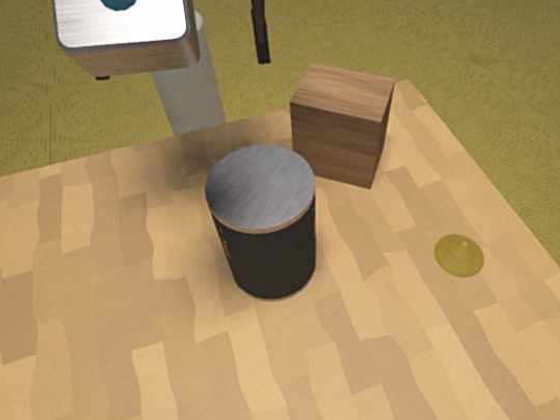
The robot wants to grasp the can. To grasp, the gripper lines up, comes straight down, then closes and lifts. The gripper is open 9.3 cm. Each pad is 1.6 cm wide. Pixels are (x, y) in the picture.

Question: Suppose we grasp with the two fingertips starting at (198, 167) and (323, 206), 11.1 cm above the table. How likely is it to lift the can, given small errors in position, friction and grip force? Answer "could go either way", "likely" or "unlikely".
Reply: could go either way
